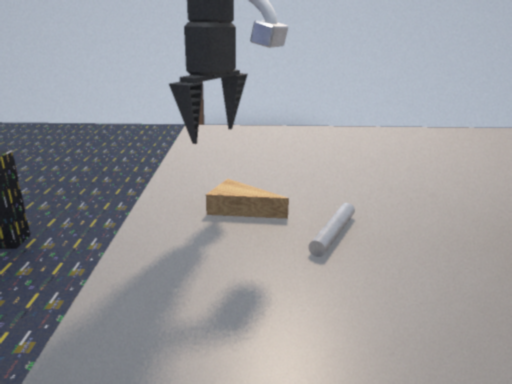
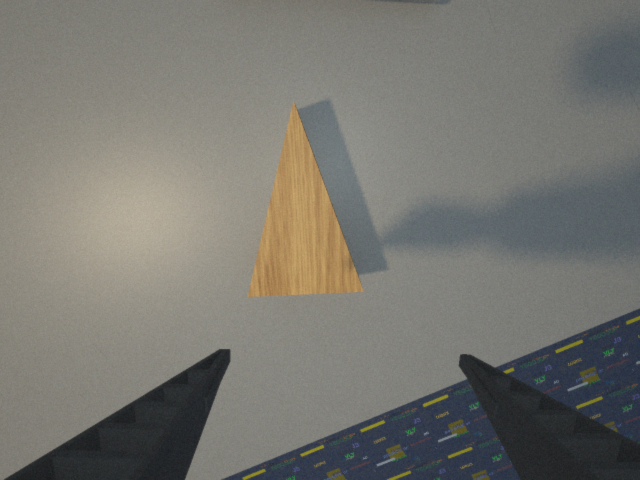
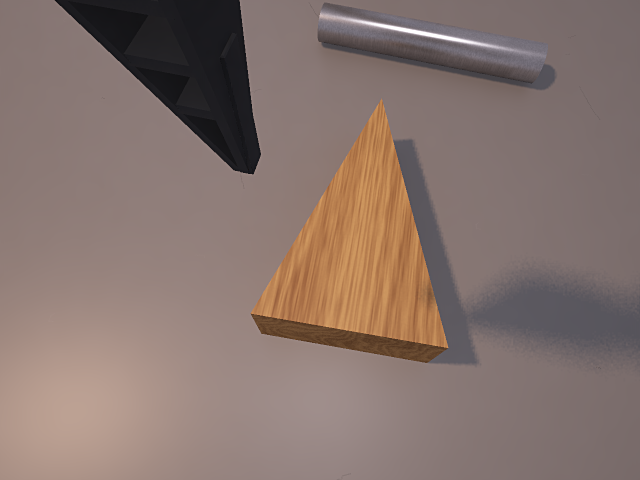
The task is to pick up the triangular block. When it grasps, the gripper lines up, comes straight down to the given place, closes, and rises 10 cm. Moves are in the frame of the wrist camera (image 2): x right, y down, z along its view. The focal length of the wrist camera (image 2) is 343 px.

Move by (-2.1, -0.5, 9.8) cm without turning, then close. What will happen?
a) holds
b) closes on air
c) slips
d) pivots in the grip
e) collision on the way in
b

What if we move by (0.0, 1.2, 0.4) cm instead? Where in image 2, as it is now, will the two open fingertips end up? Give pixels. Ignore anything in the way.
(233, 383) and (455, 388)

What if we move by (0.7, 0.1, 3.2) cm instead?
(263, 334) and (445, 338)
